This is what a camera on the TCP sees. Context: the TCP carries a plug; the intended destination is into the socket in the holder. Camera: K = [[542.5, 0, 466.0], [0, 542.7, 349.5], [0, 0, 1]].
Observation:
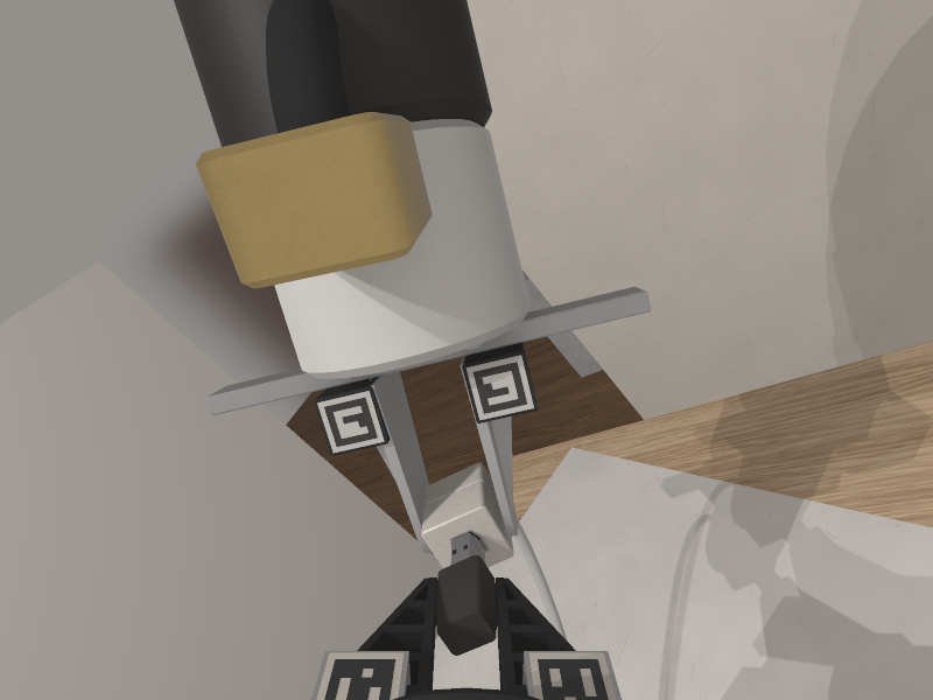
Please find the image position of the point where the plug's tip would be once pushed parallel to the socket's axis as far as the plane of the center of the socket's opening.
(466, 541)
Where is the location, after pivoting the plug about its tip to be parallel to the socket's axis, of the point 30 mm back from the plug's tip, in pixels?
(468, 632)
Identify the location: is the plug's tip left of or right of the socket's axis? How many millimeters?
0 mm
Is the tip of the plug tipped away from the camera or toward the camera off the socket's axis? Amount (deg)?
Away, 1°
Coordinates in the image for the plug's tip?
(466, 545)
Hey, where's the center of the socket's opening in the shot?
(468, 545)
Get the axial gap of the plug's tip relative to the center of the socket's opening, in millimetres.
2 mm
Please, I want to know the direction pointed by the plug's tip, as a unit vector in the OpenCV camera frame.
[0.00, -0.33, 0.94]
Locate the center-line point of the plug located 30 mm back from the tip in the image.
(466, 630)
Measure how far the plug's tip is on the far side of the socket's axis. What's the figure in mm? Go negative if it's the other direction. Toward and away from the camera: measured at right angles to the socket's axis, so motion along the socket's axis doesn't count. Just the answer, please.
-1
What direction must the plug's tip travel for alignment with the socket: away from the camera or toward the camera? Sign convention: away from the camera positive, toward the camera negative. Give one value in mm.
+1
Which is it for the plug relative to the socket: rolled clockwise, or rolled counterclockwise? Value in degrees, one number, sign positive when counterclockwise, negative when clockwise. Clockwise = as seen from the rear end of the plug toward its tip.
+1
